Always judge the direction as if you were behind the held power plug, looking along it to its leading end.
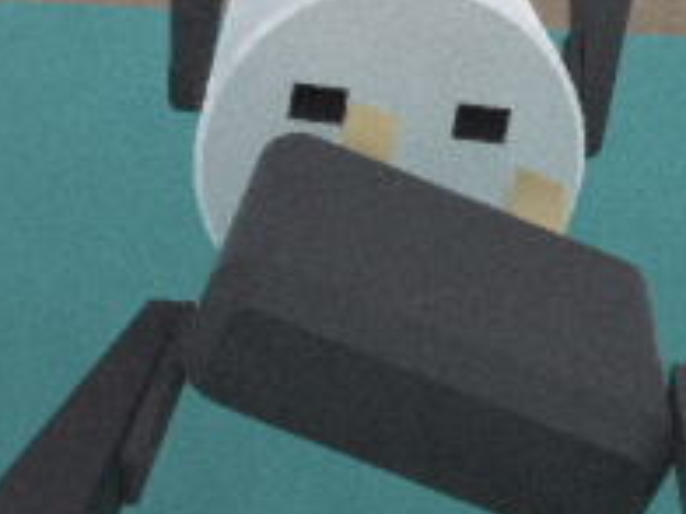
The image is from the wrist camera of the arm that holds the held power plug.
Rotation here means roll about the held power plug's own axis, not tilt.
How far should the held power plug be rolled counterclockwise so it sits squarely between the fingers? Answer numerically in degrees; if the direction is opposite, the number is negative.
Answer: 17.2
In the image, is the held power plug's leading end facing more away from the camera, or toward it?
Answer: away
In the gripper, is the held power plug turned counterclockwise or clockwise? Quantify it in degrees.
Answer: 17.2 deg clockwise
